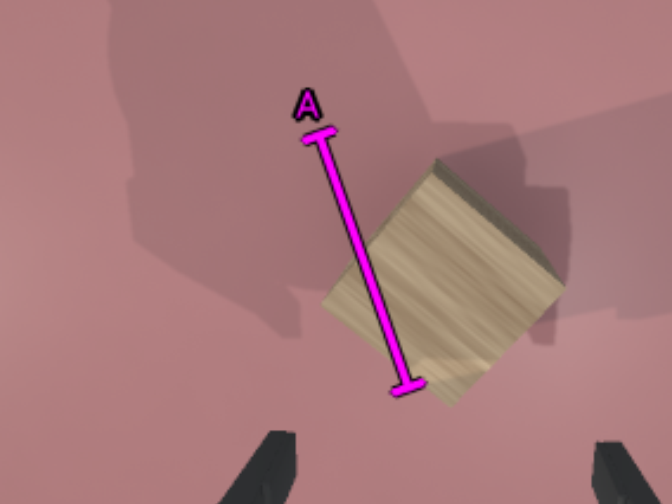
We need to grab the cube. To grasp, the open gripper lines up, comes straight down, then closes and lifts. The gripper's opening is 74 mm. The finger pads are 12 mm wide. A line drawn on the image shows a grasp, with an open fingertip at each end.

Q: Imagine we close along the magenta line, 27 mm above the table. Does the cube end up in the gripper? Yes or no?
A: No
